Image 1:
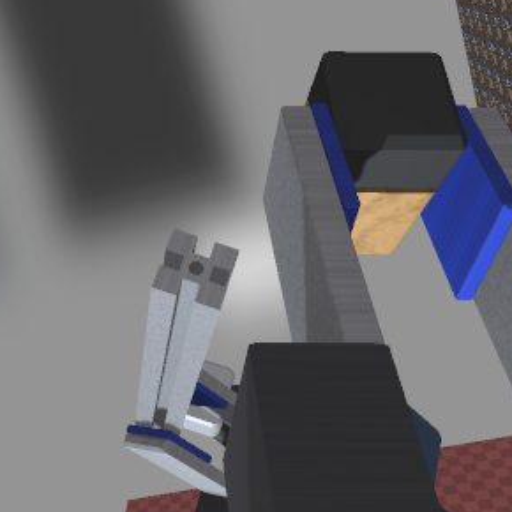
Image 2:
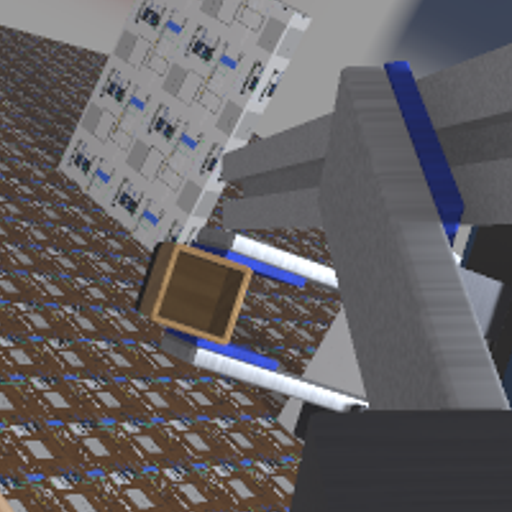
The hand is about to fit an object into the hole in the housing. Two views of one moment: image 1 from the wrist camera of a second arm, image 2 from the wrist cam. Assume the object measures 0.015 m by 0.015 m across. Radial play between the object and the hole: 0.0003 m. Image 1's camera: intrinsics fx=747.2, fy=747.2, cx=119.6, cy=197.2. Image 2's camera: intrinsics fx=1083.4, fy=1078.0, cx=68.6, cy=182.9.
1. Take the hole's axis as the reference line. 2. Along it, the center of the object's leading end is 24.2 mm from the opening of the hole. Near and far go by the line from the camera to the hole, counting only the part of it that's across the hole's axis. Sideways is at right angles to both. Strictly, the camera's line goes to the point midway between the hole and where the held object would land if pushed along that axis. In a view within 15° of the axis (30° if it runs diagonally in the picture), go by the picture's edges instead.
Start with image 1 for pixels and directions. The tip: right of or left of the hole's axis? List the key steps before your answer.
Tip at (196, 268), hole at (335, 210)
Gap along the axis ≈ 24.2 mm
Pushed straight in, it lands at (209, 210)
Its miss has a component of 118.1 px left
Scale that way ≈ 5.51 px/mm
Offset = 118.1 / 5.51 = 21.4 mm
Final answer: Left
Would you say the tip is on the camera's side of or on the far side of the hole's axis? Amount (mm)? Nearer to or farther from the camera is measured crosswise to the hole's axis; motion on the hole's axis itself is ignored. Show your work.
Tip at (196, 268), hole at (335, 210)
Gap along the axis ≈ 24.2 mm
Pushed straight in, it lands at (209, 210)
Its miss has a component of 41.8 px towards the camera
Scale that way ≈ 4.54 px/mm
Offset = 41.8 / 4.54 = 9.2 mm
Final answer: Camera's side, 9.2 mm
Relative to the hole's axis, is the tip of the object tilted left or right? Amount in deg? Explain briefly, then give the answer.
Tip at (196, 268)
50 mm back along its center line: (177, 350)
If it were straight, that would be at (177, 350)
The difference has a component of 0.0 px right
At about 3.75 px/mm, that's 0.0 / 3.75 = 0.0 mm
Its back end leans asin(0.0 / 50) = 0° that way
Final answer: 0°
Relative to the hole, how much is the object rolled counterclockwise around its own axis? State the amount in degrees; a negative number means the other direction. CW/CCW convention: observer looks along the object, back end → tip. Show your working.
Across its tip, its midline runs from (162, 257) to (230, 279)
Matched to the hole, that would run from (160, 268) to (231, 268)
So it's rolled about 20° counterclockwise
Final answer: 20
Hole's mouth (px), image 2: (201, 294)
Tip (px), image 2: (258, 191)
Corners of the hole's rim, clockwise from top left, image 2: (179, 249), (245, 272), (223, 338), (156, 316)
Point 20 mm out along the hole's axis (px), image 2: (217, 299)
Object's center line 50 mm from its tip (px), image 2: (330, 178)
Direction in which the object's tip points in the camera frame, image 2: [-0.05, 0.05, 1.00]
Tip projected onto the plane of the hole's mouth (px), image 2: (234, 195)
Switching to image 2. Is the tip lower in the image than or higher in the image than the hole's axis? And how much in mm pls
Higher, 22.1 mm
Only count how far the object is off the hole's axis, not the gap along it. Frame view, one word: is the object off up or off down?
up
